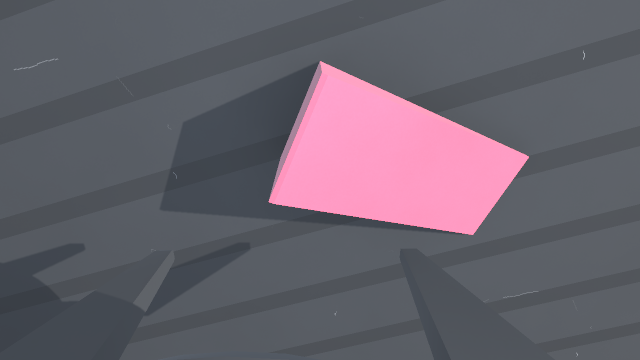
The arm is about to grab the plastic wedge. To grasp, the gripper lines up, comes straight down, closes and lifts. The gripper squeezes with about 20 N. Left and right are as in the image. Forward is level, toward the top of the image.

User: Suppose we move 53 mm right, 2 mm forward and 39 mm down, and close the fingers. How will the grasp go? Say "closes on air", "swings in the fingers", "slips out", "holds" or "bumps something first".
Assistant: slips out

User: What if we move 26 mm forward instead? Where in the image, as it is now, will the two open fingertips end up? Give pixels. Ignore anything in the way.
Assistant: (160, 189) and (407, 188)

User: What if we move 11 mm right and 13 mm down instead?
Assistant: (215, 234) and (420, 233)

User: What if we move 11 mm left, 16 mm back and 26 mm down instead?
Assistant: (178, 248) and (359, 247)
